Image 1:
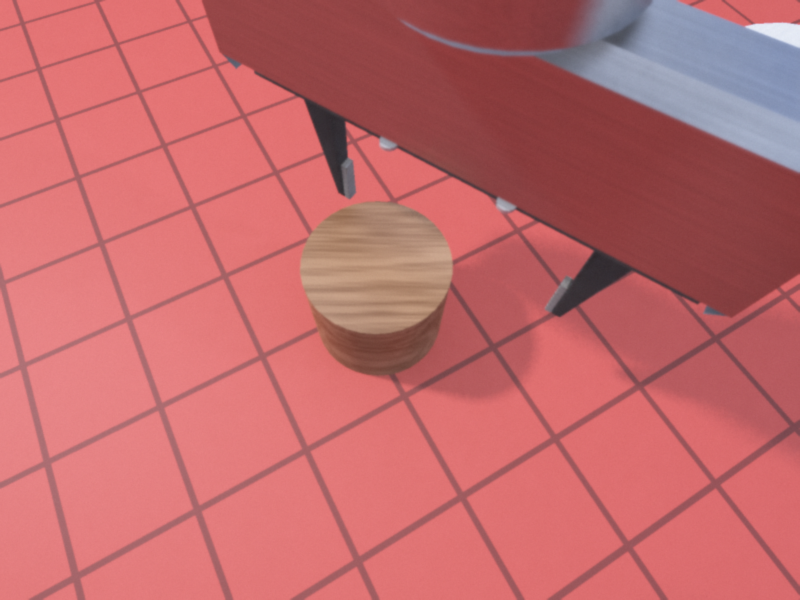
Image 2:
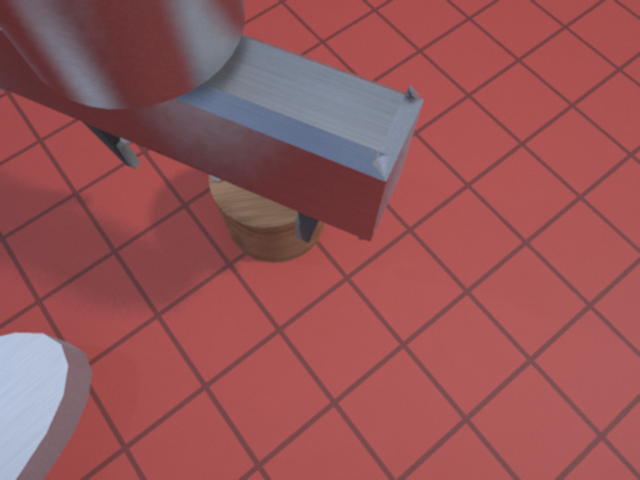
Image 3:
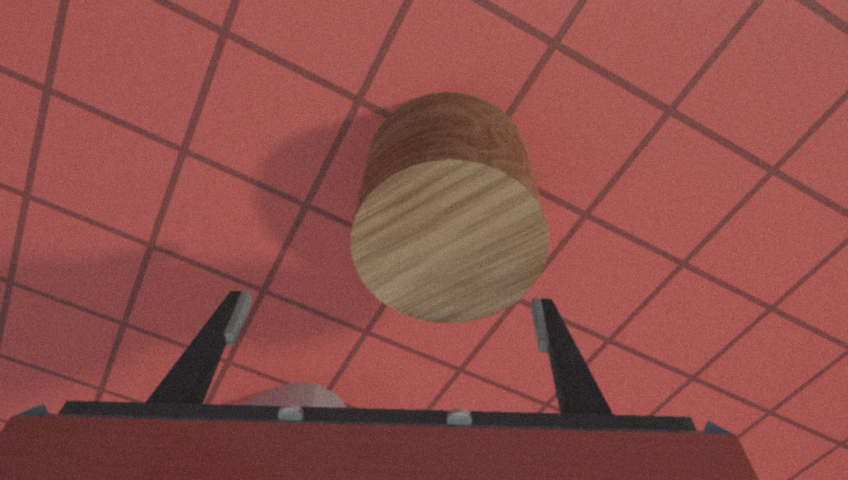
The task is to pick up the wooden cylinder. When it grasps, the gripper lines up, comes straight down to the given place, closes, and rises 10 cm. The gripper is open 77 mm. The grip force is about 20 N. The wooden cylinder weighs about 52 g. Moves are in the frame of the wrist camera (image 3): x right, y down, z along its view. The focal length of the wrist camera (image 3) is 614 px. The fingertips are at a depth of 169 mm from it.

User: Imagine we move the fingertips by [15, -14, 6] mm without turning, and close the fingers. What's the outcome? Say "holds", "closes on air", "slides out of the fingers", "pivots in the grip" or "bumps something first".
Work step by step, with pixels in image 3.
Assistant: Open fingertips: [310, 243] and [580, 250]
Their height above the table: 27 mm
Way in: clear.
The fingers overlap it by 16 mm from their tips.
Width at the pads: 46 mm
Once gripped, the pads press on it about 20° from head-on.
Weight: about 52 g
Center of mass: [448, 205], 10 mm horizontally from the middle of where it's gripped
The pads can hold that.
Answer: holds

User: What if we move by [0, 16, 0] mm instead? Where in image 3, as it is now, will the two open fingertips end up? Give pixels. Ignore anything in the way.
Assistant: [251, 354] and [531, 361]

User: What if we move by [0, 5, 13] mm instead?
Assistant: [263, 307] and [523, 314]

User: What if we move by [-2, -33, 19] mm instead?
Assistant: [261, 182] and [512, 188]

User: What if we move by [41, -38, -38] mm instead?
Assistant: [393, 136] and [754, 144]

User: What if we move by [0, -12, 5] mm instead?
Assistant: [256, 252] and [528, 258]

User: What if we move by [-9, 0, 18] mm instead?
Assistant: [236, 290] and [489, 296]

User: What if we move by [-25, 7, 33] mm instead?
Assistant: [204, 309] and [438, 315]

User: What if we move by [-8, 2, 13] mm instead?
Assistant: [235, 297] and [495, 303]
